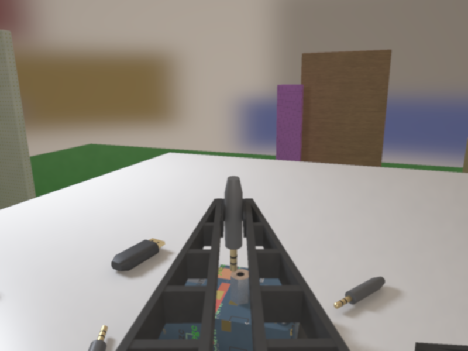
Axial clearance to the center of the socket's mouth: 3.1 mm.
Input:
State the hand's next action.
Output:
Tilt the held audio plug's top 6.2° away from the viewer, pivoting on its lower end. Move the held audio plug 3.3 mm to the right and 1.8 mm away from the viewer. Then slide it straight in.
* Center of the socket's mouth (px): [240, 274]
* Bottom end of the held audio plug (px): [233, 270]
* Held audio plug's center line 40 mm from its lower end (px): [233, 193]
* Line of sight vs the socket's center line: 59.0°
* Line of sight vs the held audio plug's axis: 53.4°
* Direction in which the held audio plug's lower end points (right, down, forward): [0.00, 0.94, 0.33]
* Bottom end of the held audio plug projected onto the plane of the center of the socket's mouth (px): [233, 276]
